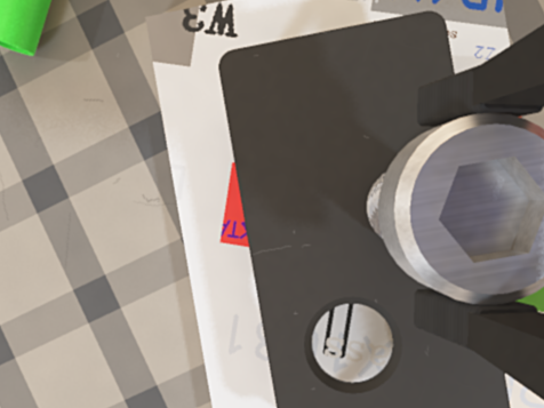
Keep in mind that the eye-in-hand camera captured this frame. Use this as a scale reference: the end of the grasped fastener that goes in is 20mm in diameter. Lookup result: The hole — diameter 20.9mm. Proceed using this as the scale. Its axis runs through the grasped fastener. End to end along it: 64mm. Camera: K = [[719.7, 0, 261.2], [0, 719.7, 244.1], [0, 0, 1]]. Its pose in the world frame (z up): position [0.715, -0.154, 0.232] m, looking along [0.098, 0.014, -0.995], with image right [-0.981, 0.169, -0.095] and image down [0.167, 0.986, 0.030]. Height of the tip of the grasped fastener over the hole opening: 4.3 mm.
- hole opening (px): (352, 345)

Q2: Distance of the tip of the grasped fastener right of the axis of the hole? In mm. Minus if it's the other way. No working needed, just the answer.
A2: 13

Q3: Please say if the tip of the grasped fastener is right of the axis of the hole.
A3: yes
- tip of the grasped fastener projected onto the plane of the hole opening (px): (403, 206)

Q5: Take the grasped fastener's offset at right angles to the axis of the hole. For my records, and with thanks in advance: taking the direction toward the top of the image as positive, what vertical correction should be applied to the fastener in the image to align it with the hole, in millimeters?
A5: -35 mm

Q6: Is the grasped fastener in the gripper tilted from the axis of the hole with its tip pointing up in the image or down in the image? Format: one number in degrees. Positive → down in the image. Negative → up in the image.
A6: -2

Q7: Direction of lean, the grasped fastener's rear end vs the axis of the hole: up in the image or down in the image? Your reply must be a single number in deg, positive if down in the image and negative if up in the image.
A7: 2

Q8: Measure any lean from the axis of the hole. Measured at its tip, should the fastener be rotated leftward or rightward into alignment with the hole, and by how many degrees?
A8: Rightward, 7°

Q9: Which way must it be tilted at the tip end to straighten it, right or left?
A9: right
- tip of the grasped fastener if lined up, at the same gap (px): (353, 348)
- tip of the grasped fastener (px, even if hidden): (405, 206)
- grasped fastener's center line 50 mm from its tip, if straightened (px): (434, 200)

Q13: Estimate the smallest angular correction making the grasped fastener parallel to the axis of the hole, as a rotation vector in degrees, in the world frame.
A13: [3, 6, 0]
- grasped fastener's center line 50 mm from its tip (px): (467, 208)
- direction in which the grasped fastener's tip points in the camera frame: [-0.02, -0.06, 1.00]

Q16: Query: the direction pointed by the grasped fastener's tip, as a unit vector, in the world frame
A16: [0.11, -0.05, -0.99]

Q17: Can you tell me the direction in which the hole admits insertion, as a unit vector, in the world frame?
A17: [0.00, 0.00, -1.00]
